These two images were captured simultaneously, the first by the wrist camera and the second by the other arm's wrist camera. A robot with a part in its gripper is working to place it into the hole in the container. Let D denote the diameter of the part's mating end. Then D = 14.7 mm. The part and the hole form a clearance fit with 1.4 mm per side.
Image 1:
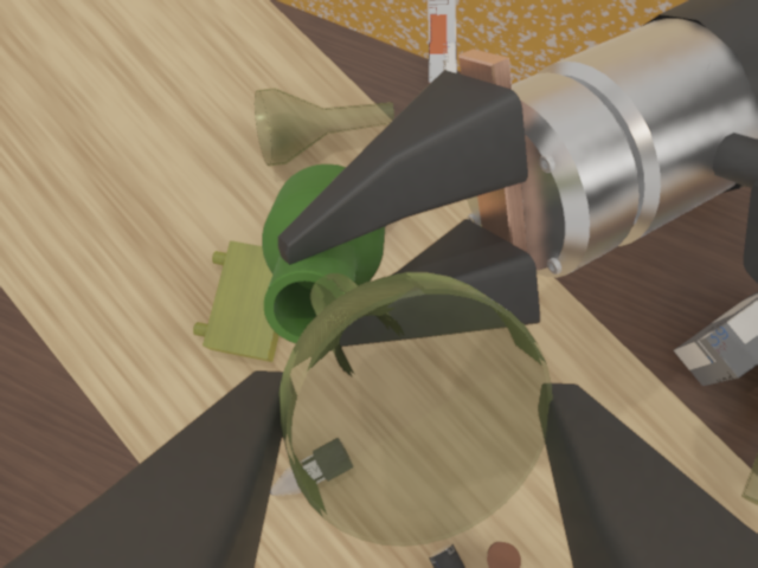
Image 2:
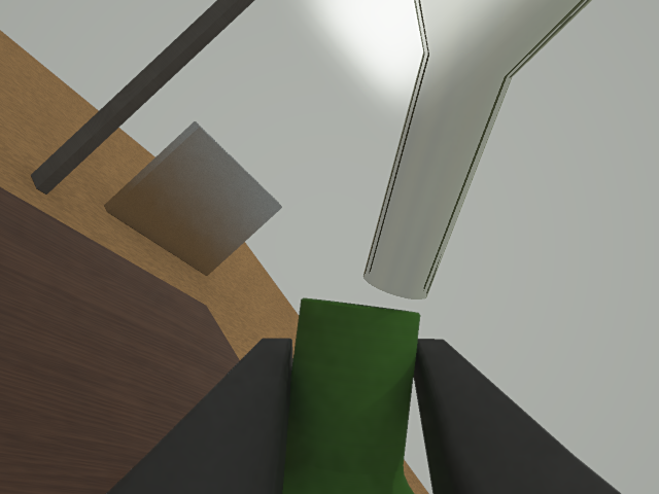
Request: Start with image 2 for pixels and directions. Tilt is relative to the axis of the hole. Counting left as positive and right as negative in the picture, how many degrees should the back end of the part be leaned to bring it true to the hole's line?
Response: 10.4°
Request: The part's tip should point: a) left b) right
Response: b
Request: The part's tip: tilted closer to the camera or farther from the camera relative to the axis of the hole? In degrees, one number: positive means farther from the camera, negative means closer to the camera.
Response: 18.0
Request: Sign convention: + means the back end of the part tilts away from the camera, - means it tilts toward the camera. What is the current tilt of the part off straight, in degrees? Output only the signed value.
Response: -18.0
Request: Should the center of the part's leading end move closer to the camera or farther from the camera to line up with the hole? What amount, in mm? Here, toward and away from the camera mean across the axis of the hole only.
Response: farther, 8.6 mm
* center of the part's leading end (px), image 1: (333, 295)
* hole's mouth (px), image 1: (306, 310)
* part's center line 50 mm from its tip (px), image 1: (384, 366)
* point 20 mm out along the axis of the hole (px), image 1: (295, 351)
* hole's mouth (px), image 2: (360, 305)
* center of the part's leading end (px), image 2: (395, 285)
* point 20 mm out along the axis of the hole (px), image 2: (373, 202)
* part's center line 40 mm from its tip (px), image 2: (469, 56)
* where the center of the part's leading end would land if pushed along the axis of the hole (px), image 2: (392, 309)
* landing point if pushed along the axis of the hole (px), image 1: (335, 287)
